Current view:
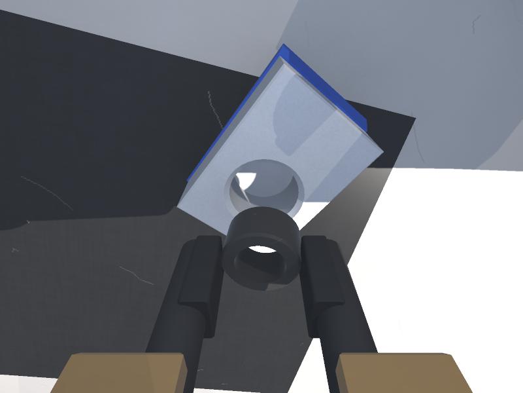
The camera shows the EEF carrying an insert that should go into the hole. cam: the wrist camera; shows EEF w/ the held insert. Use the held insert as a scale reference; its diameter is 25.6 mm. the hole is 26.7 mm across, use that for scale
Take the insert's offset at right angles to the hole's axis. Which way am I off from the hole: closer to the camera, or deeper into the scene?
Deeper into the scene.
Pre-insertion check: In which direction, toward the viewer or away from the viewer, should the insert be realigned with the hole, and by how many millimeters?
Toward the viewer, 8.4 mm
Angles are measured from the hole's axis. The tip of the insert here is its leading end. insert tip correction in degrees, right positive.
-5
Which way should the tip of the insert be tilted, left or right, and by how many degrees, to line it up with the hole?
Left, 5 degrees
